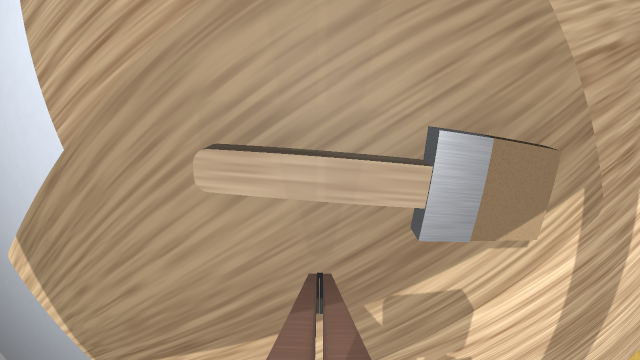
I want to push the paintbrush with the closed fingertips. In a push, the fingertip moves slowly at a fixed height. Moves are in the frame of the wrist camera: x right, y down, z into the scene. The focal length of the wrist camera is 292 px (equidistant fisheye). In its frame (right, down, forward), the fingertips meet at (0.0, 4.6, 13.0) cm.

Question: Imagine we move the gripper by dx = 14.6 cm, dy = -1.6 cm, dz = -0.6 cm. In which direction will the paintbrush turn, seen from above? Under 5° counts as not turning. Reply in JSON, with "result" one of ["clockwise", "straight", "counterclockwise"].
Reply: {"result": "straight"}

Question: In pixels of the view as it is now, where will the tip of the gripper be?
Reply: (570, 231)
